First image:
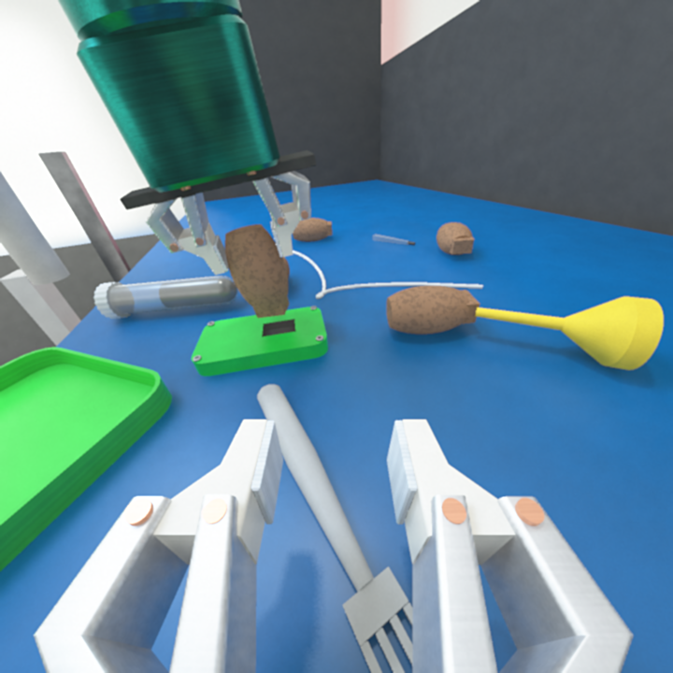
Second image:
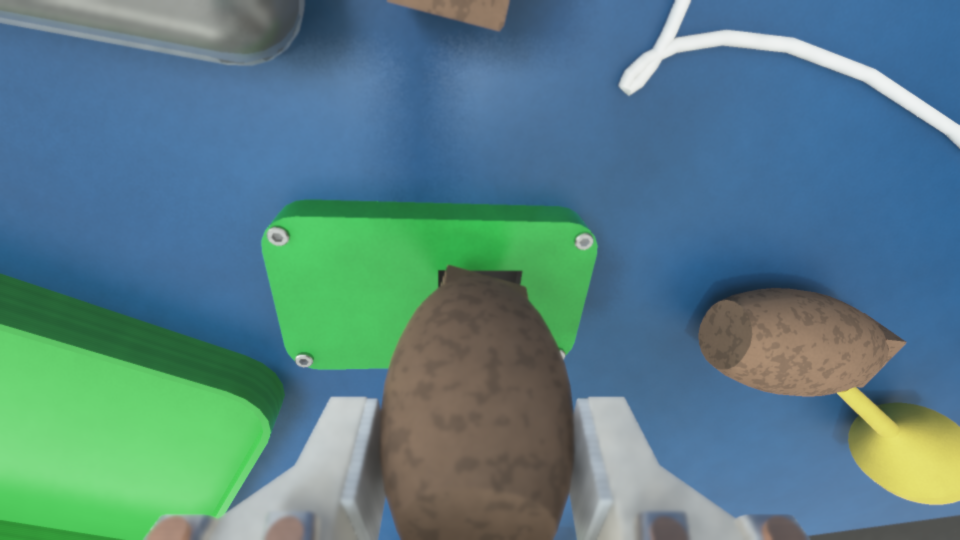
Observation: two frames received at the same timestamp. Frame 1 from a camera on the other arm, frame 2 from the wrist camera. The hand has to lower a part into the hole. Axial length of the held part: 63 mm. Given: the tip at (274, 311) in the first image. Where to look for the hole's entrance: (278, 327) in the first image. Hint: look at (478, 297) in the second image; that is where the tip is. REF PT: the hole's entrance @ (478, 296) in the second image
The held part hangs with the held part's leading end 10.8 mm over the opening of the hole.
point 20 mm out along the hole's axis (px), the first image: (273, 305)
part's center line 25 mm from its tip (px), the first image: (263, 282)
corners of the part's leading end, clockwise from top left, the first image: (264, 308), (289, 304), (284, 314), (258, 318)
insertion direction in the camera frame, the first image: [0.08, 0.81, 0.58]
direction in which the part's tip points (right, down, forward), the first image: [0.18, 0.80, 0.57]
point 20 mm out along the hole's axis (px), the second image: (485, 338)
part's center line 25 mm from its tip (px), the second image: (477, 358)
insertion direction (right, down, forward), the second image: [-0.10, -0.53, 0.84]
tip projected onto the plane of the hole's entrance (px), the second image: (474, 276)
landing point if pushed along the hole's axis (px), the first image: (276, 322)
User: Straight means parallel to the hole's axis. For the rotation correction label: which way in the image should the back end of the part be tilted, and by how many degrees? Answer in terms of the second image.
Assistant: Right, 6°
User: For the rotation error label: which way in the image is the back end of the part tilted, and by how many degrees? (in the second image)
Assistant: Left, 6°
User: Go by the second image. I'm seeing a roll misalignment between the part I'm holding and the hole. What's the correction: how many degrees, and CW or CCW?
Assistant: 14° CCW
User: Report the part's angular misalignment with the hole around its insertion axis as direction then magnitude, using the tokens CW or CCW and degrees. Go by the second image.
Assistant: CW 14
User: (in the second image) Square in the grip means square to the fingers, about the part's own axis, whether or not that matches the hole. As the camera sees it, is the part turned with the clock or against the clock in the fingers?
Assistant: with
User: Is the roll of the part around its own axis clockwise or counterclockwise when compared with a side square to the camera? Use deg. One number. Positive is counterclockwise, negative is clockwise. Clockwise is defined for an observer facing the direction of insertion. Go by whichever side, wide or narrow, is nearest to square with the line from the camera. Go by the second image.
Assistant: -18
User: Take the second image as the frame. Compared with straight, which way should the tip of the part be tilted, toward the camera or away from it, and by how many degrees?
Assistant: Toward the camera, 2°
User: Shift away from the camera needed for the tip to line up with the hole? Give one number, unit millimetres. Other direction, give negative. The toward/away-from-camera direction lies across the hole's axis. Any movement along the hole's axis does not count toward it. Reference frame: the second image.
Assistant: 8
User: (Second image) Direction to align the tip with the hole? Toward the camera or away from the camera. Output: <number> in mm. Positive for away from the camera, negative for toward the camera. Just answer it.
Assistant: 8
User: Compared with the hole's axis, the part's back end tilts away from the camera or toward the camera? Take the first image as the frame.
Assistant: away
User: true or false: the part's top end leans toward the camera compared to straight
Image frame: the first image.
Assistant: false
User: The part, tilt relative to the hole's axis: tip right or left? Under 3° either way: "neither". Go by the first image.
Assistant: right
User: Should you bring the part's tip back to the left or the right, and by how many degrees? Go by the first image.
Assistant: The left, 6°
